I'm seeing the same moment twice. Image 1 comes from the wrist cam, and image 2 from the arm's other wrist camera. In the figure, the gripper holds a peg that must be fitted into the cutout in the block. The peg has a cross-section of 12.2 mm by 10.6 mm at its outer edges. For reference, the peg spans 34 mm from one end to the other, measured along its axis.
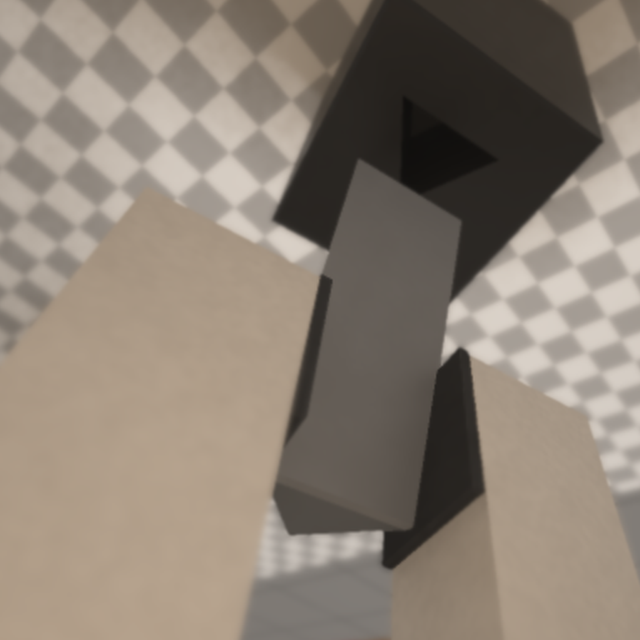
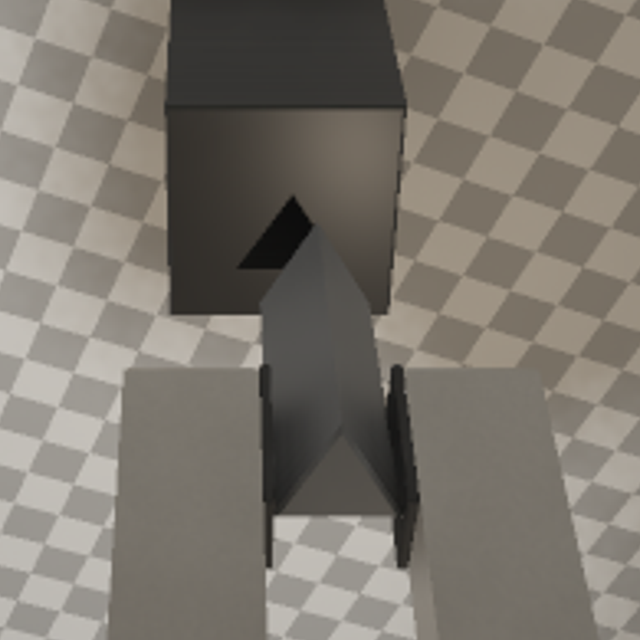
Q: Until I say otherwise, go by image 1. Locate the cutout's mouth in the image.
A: (433, 155)

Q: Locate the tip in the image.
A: (394, 211)

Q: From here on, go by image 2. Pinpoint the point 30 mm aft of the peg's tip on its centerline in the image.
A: (335, 456)

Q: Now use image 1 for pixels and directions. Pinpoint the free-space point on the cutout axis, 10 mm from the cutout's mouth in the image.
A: (427, 204)

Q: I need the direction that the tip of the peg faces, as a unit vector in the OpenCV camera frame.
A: [0.16, -0.82, 0.55]

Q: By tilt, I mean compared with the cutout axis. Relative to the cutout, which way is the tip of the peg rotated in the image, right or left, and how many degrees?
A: Right, 2.5 degrees

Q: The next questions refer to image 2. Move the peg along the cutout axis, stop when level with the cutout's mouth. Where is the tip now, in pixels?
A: (310, 223)

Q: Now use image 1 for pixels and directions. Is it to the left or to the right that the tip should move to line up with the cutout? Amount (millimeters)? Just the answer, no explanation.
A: Right, 3.3 mm

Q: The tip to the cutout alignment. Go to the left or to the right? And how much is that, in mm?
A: Right, 3.3 mm

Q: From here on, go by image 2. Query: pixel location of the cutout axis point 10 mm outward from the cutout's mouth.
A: (295, 300)

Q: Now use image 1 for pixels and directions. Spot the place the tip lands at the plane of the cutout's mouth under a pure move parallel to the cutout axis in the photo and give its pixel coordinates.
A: (402, 166)

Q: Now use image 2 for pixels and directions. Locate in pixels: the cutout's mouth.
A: (290, 244)

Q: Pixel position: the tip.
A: (315, 274)

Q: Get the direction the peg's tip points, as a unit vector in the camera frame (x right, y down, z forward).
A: [0.01, -0.42, 0.91]

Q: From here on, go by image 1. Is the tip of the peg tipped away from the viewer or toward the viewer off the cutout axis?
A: Toward

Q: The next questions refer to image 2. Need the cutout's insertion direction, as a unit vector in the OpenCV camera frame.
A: [0.00, -0.52, 0.85]

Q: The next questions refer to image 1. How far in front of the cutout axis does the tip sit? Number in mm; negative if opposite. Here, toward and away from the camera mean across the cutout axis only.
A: -1.9

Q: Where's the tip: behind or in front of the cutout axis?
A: Behind

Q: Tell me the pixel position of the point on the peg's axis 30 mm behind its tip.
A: (333, 463)
